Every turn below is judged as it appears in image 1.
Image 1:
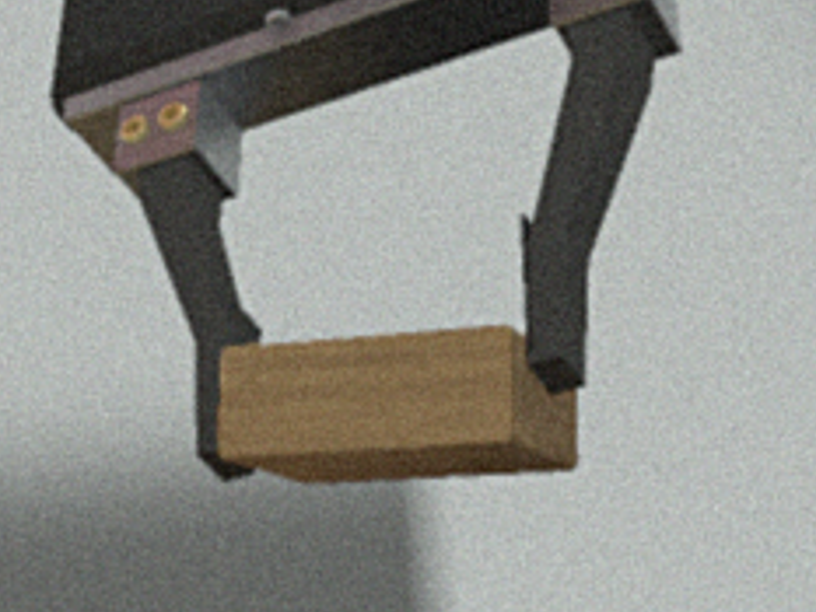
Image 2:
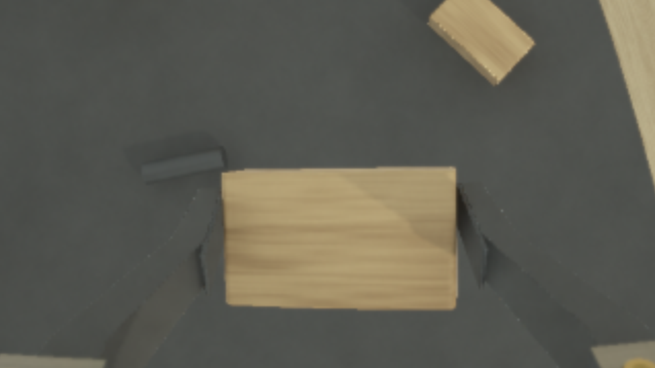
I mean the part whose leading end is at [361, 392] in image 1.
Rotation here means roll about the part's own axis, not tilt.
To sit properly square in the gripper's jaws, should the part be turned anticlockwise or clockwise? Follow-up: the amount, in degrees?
anticlockwise, 11°
